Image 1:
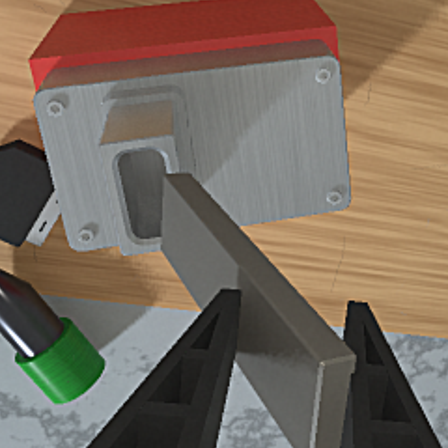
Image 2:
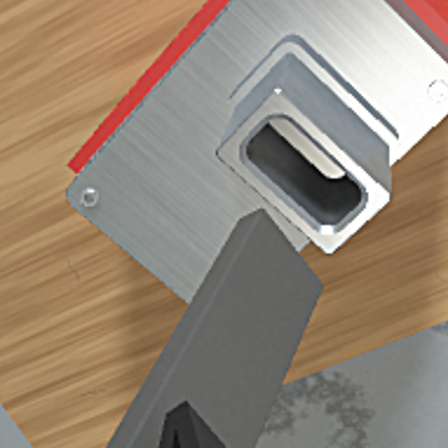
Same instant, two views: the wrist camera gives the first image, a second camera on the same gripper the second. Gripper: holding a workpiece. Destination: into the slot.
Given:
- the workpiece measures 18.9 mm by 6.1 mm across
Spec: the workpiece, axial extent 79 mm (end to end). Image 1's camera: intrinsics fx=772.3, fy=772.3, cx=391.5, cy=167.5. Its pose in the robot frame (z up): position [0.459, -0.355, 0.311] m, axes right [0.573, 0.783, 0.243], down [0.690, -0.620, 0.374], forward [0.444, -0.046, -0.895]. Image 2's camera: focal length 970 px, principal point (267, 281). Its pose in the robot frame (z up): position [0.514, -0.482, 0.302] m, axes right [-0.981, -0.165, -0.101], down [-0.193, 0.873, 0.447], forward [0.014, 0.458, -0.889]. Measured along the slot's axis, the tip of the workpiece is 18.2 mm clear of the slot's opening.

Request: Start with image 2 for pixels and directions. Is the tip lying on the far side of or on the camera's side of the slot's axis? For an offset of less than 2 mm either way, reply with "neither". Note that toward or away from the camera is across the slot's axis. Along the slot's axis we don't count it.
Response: far side
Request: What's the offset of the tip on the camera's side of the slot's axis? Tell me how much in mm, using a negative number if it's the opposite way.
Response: -8
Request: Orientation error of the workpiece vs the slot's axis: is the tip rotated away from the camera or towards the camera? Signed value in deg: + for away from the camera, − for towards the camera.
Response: -14
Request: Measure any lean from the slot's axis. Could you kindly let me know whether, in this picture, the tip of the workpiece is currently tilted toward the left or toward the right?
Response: The tip is tilted toward the right.
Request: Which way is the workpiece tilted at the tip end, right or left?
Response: Right
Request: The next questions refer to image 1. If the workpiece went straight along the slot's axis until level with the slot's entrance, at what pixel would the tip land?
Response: (175, 180)
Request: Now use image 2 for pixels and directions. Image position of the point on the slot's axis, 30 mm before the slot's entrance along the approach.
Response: (291, 240)
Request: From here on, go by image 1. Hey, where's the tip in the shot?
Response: (175, 211)
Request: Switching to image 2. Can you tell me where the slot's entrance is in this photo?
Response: (303, 175)
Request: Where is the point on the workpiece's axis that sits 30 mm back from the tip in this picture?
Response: (226, 363)
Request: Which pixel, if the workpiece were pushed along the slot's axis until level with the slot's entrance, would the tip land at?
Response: (290, 212)
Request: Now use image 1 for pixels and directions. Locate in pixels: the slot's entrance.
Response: (147, 197)
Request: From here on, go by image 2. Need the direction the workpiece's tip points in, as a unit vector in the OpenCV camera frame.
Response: [0.30, -0.60, 0.74]
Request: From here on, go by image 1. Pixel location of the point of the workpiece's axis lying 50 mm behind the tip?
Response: (257, 318)
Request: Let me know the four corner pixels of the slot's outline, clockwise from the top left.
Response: (114, 156), (162, 149), (178, 236), (133, 243)
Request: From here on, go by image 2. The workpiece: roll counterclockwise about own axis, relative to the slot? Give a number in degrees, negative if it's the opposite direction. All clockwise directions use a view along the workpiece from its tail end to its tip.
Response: -12
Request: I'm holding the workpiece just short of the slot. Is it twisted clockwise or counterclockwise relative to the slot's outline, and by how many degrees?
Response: Clockwise, 12 degrees.
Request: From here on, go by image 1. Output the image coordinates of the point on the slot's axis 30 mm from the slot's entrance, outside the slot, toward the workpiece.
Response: (141, 254)
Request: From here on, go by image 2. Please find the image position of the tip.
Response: (282, 251)
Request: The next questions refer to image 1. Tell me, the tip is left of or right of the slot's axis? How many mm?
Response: right, 6 mm
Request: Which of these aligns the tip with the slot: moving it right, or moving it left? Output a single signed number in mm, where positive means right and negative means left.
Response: -6
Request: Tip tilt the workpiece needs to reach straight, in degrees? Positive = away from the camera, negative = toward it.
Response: -3°
